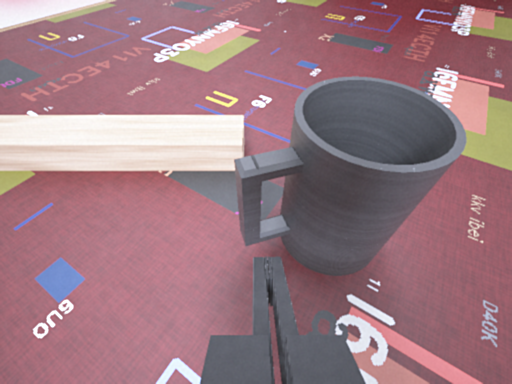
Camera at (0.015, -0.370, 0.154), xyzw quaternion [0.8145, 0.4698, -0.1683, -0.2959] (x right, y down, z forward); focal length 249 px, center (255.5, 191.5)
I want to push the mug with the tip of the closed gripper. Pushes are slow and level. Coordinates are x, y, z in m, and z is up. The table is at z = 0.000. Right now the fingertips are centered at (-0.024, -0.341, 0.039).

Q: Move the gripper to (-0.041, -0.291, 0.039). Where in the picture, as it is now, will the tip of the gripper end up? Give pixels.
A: (323, 203)

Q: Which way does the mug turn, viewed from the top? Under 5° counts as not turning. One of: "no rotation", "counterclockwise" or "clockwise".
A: no rotation

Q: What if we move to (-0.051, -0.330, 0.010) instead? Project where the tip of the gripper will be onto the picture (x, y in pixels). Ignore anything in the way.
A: (257, 244)

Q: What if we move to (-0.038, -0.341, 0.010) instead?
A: (252, 268)

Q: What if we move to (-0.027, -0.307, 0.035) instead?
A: (316, 237)

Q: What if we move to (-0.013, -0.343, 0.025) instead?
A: (272, 302)
